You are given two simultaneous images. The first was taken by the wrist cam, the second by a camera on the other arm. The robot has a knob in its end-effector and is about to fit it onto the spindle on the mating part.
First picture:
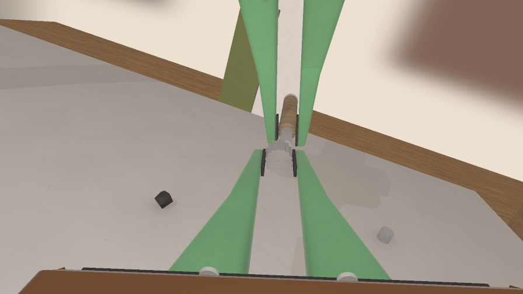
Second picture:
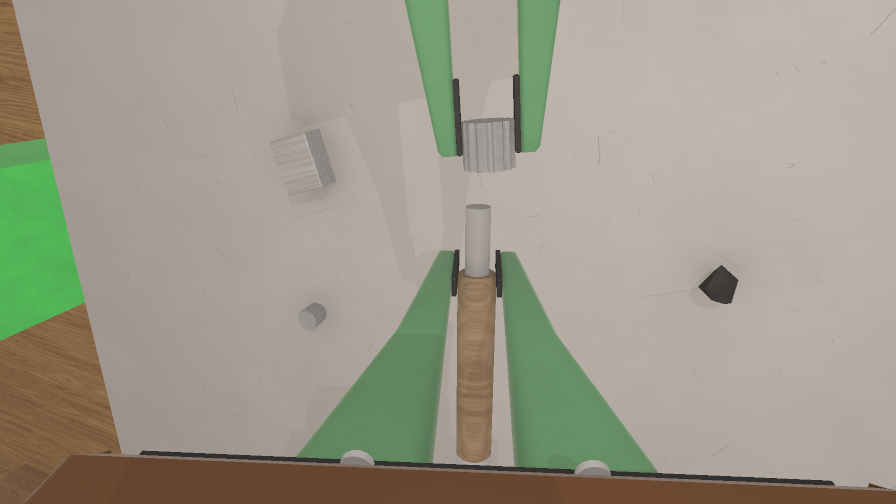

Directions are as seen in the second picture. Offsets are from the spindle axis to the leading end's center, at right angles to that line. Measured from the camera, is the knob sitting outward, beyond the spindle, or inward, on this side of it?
Inward
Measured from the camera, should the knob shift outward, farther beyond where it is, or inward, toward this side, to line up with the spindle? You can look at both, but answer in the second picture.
Outward
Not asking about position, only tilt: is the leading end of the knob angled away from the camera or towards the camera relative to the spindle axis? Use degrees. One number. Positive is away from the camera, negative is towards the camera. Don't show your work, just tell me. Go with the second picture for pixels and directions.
2
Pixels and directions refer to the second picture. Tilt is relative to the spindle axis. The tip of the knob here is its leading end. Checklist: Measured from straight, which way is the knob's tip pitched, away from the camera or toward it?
The tip is pitched 2° away from the camera.
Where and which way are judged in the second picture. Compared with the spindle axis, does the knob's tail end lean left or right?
left
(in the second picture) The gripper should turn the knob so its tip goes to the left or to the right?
So the tip goes to the left.
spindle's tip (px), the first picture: (285, 145)
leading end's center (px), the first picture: (278, 151)
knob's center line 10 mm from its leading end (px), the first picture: (278, 158)
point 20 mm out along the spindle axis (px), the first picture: (283, 161)
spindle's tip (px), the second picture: (478, 206)
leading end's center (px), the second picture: (489, 167)
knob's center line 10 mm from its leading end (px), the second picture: (488, 133)
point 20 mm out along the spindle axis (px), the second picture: (479, 141)
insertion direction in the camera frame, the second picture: [0.00, 0.95, 0.30]
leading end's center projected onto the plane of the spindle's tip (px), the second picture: (488, 208)
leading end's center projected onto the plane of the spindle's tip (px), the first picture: (280, 142)
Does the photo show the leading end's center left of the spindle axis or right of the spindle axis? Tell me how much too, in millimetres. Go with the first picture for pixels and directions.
left, 3.3 mm
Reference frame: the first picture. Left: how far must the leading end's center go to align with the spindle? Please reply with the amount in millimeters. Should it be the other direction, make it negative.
-3.3
